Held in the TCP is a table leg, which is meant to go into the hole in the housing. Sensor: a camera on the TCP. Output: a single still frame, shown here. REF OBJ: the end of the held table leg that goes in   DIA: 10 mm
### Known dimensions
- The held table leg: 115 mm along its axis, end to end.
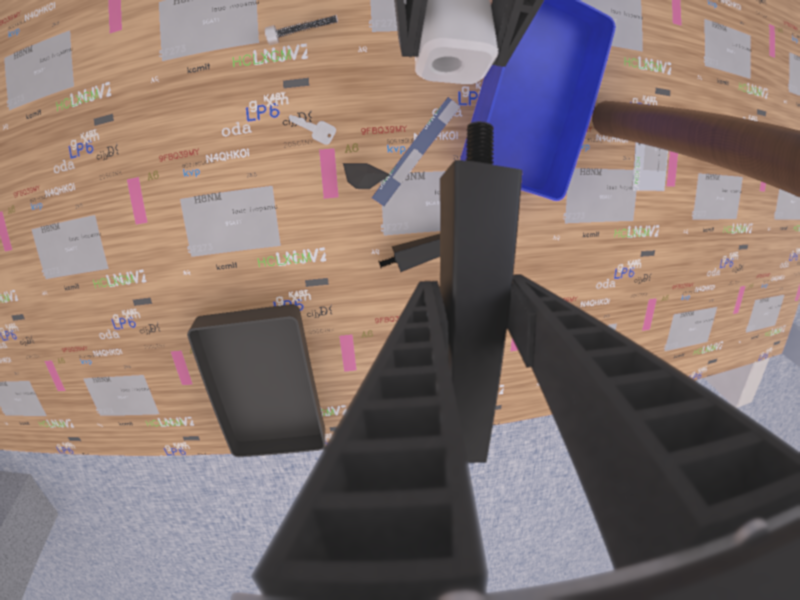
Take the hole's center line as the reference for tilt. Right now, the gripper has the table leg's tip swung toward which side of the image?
Right

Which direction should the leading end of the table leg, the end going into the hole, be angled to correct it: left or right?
left

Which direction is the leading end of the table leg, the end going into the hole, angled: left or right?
right

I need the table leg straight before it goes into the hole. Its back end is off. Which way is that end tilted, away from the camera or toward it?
Away from the camera.

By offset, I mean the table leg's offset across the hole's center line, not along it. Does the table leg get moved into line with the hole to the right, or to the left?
left

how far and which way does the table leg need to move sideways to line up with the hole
10 mm left

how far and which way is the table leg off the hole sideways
10 mm right
